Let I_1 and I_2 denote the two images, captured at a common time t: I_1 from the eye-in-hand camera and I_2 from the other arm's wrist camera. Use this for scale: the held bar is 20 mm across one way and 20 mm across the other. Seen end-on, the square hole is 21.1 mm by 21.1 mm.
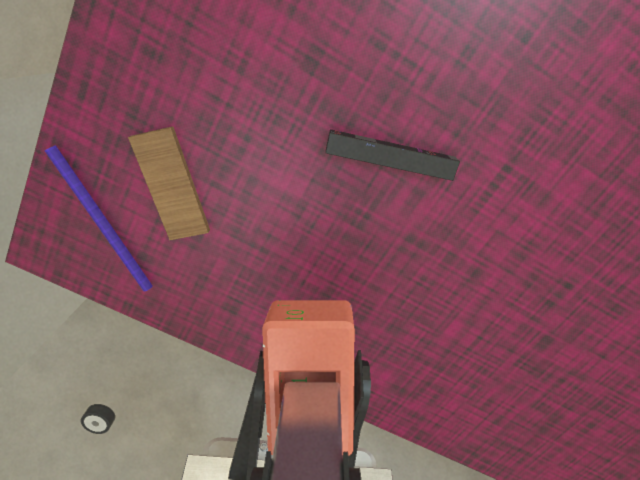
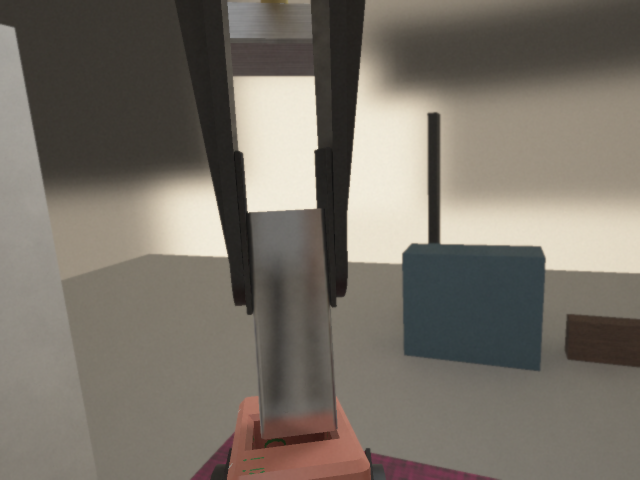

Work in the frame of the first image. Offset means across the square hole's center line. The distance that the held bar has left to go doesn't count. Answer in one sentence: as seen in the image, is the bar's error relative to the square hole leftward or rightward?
Its error is rightward.
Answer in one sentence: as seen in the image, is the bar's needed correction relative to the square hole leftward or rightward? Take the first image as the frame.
Its needed correction is leftward.
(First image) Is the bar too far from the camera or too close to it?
Too far from the camera, by 0.9 mm.
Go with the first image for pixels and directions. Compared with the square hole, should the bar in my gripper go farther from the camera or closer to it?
It should go closer to the camera.
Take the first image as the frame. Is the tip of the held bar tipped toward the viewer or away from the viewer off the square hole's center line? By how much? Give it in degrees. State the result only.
toward, 3°
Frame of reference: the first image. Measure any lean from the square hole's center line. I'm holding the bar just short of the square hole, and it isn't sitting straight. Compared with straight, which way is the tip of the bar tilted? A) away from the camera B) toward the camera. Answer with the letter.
B
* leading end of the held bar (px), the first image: [312, 406]
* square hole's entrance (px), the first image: [307, 399]
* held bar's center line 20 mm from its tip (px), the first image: [310, 446]
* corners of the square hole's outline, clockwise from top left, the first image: [277, 374], [335, 374], [335, 424], [279, 424]
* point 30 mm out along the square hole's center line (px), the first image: [302, 458]
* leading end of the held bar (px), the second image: [297, 418]
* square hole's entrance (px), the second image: [290, 425]
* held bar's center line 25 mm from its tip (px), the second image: [291, 329]
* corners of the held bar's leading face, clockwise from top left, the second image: [261, 407], [327, 400], [338, 430], [260, 439]
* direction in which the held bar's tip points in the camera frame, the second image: [0.06, 1.00, 0.05]
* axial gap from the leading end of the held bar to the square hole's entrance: 0.22 cm
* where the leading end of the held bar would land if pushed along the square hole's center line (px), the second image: [297, 426]
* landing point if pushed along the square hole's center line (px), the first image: [312, 402]
